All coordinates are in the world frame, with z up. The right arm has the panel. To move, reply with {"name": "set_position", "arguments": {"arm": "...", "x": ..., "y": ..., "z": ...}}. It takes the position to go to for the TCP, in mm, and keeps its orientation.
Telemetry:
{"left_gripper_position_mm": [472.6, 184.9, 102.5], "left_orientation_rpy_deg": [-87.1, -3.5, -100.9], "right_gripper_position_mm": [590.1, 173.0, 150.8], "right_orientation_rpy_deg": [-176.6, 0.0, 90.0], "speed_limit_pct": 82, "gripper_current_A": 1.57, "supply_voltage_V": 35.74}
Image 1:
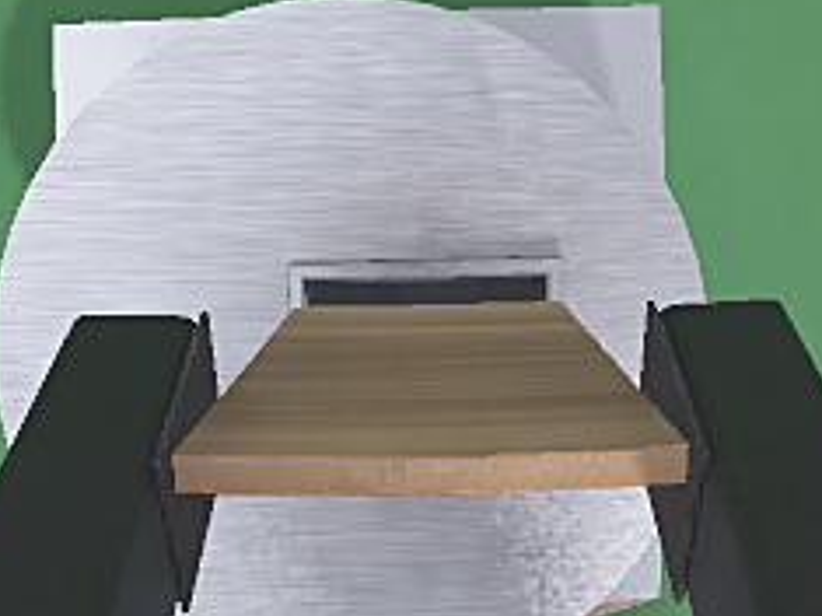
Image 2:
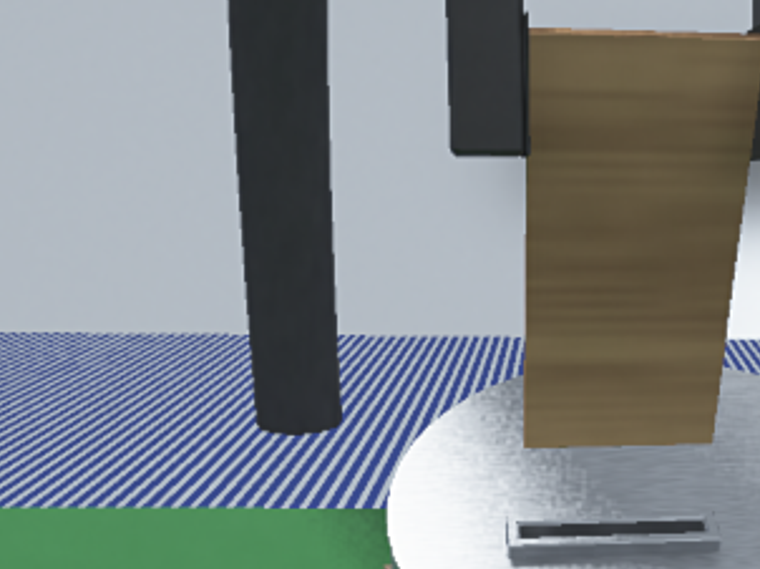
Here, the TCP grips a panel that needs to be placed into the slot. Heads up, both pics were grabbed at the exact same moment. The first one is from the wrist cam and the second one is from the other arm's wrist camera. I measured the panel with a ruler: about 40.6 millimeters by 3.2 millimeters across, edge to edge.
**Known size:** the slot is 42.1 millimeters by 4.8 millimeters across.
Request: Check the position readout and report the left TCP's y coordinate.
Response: 184.9
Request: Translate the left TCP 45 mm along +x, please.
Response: {"name": "set_position", "arguments": {"arm": "left", "x": 517.6, "y": 184.9, "z": 102.5}}
